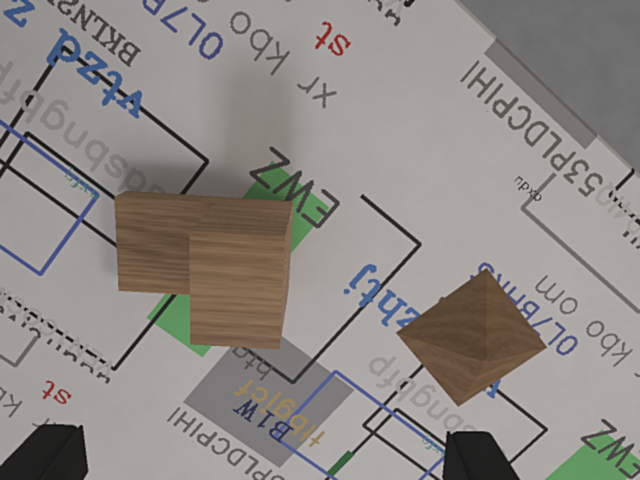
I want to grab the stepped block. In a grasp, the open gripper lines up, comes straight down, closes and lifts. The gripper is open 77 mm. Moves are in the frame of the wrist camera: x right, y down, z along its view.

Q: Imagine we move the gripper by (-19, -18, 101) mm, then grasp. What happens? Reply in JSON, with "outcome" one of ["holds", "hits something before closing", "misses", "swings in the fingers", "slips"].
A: {"outcome": "holds"}

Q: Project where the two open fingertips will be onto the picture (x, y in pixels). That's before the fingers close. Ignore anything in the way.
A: (150, 305) and (338, 308)

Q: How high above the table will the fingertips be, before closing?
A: 48 mm

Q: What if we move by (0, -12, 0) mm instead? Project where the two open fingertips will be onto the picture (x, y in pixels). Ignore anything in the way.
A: (85, 394) and (443, 400)
